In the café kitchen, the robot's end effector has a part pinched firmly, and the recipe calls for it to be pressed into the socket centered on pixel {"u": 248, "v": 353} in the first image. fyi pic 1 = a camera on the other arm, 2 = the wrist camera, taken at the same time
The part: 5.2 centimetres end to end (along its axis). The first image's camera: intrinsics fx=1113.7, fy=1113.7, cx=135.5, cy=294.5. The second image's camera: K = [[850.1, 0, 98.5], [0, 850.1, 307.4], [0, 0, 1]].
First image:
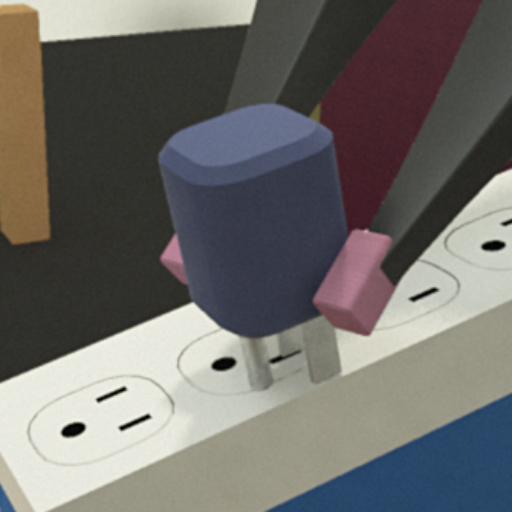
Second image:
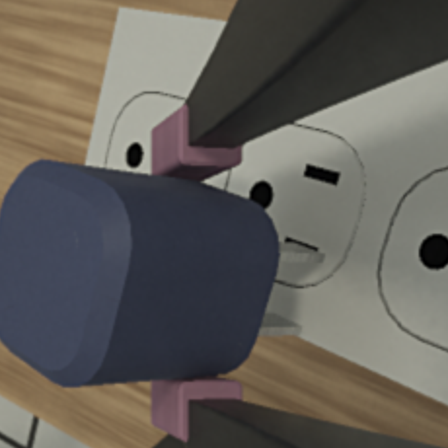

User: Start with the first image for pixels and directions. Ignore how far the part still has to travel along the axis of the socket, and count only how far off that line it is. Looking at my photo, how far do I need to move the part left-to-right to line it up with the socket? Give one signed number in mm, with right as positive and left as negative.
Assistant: -7.0 mm
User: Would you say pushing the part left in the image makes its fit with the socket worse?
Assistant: No
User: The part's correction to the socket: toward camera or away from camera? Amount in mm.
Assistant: Away from camera, 10.9 mm.
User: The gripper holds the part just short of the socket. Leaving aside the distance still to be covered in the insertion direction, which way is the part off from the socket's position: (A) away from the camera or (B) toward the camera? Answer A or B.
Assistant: B
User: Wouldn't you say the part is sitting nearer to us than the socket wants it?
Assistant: Yes
